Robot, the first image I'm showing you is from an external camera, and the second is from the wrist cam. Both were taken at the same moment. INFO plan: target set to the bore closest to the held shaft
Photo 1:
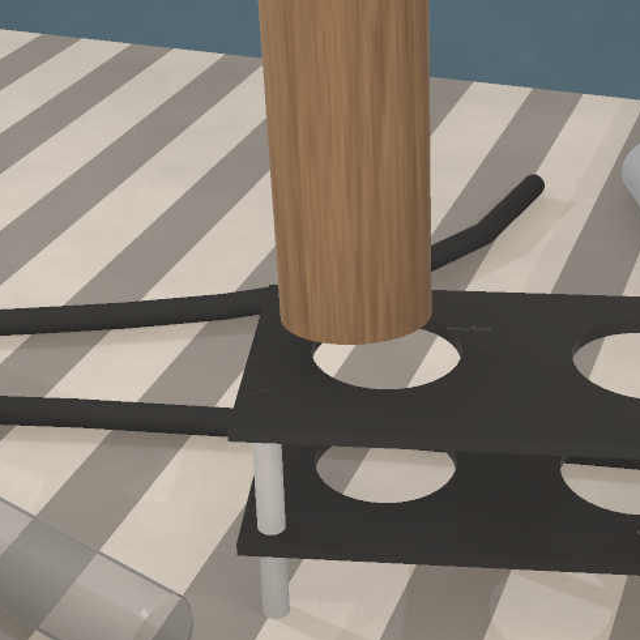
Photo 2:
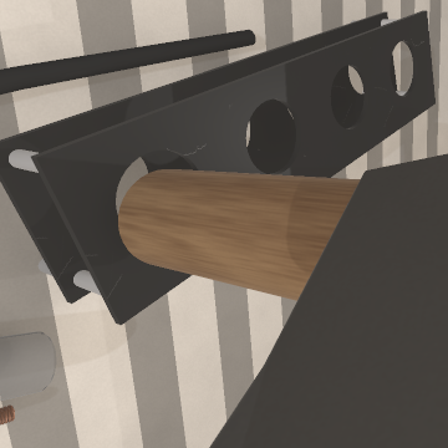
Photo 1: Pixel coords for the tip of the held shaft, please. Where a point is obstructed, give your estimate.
(356, 313)
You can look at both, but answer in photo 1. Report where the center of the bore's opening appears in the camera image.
(386, 349)
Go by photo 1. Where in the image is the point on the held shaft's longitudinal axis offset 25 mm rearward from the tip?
(350, 172)
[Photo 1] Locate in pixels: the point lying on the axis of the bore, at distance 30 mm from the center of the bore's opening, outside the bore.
(387, 192)
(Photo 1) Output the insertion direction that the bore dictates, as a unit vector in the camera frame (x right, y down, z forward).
[0.01, 0.80, 0.61]
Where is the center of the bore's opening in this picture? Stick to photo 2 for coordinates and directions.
(163, 196)
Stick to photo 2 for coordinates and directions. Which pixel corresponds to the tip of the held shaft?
(168, 217)
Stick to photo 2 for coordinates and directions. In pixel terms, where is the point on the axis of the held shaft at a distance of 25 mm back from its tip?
(226, 225)
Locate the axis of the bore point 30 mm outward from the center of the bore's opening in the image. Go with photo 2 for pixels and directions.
(237, 213)
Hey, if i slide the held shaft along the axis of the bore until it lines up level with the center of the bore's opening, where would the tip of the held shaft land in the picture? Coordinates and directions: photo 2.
(150, 212)
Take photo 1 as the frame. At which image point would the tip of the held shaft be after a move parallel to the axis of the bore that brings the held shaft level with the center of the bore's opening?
(356, 354)
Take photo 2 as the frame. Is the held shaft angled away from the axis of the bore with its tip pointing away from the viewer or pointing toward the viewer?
Away
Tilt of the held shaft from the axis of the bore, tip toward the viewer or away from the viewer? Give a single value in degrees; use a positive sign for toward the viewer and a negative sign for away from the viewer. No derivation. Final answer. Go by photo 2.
-6
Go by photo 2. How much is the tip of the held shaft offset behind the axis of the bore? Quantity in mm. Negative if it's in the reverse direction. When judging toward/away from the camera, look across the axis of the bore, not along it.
-2.5
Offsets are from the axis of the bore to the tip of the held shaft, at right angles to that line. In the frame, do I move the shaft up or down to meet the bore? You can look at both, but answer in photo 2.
up
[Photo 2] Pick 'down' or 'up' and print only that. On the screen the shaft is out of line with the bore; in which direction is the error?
down
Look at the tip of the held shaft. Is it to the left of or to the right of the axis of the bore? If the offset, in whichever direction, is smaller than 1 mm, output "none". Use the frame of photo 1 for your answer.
Left
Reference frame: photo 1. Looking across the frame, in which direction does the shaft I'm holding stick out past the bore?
To the left.
